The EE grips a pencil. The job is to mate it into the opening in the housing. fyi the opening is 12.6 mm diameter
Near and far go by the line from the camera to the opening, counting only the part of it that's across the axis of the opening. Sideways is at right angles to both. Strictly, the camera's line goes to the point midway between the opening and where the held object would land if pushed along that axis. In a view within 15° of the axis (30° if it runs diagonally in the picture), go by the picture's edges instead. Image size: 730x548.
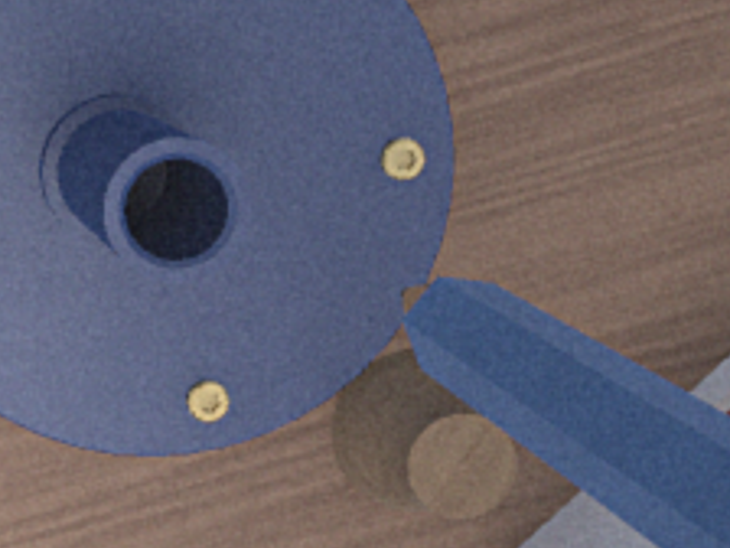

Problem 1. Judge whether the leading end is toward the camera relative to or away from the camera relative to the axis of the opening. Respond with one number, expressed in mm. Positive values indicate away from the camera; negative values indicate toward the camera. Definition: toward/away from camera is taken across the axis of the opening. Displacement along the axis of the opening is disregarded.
+13.7
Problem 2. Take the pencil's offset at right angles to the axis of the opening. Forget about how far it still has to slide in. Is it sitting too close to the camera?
No
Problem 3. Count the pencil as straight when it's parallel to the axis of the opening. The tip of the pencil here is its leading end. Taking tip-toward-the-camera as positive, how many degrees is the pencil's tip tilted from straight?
1.9 degrees
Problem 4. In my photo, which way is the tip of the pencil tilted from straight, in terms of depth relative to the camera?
Toward the camera
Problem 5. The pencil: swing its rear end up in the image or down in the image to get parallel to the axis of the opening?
up
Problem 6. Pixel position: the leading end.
(406, 293)
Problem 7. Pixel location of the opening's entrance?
(177, 210)
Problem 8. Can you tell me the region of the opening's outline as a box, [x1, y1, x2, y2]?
[125, 159, 230, 261]
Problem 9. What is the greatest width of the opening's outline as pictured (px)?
105 px
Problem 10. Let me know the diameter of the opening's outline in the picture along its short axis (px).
101 px
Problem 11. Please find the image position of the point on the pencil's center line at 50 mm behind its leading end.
(651, 453)
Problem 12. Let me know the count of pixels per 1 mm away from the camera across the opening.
8.2
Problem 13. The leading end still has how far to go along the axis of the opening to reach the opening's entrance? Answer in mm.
Unclear from nearly end-on: roughly 32 to 56 mm. A look from the side would settle it.
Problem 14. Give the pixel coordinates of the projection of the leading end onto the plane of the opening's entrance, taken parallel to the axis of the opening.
(297, 232)
